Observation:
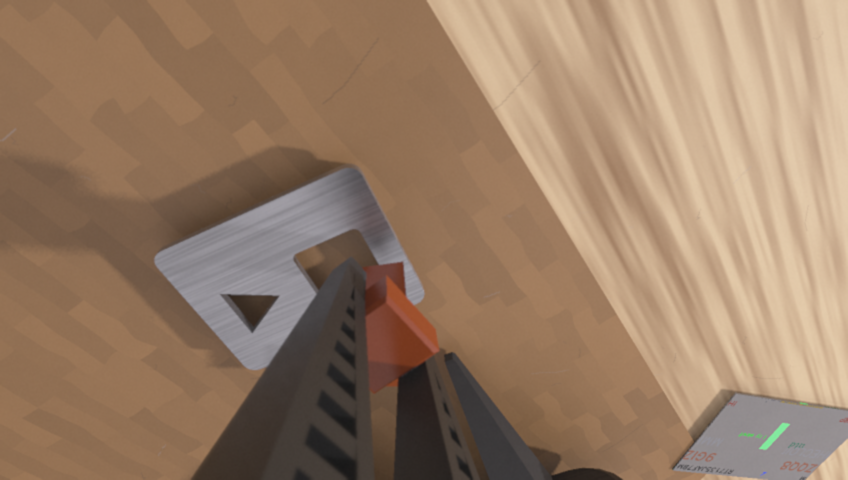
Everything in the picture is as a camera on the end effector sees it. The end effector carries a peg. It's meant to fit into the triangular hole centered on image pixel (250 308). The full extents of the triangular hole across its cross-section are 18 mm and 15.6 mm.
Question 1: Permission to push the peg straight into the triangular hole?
No. Swing the peg's tail end 4° to the right and 6° away from the viewer, pivoting on its tip. Roll it 13° clockwise, as seen from its tail end. Shift the peg 37.3 mm to the left and 22.2 mm away from the viewer. Then guide it straight in.
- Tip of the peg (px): (380, 277)
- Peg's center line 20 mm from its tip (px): (380, 314)
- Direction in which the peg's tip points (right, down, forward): [-0.07, -0.41, 0.91]
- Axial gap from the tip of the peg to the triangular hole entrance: 10.2 mm
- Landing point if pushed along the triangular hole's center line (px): (378, 259)
